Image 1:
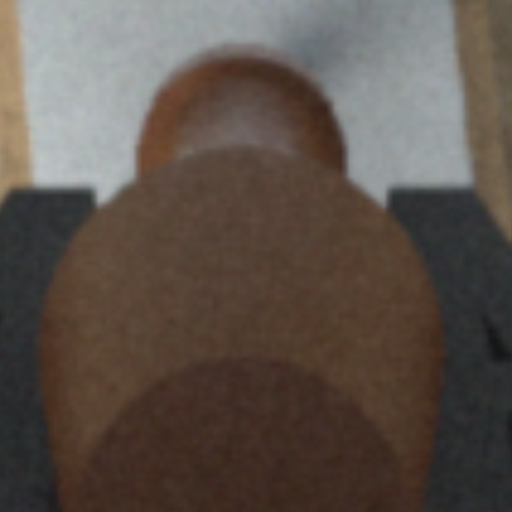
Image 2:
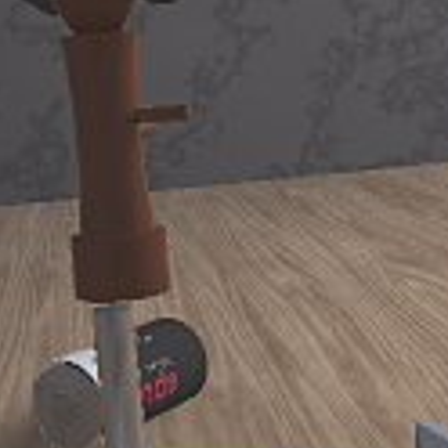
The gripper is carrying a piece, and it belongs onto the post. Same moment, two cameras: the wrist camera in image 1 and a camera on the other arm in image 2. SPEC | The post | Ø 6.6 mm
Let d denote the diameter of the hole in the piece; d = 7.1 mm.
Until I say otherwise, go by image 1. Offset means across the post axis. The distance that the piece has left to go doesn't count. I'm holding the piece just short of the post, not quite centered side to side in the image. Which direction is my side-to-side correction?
Rightward.

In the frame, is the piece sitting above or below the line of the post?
Above

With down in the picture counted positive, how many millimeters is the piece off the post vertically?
-1 mm
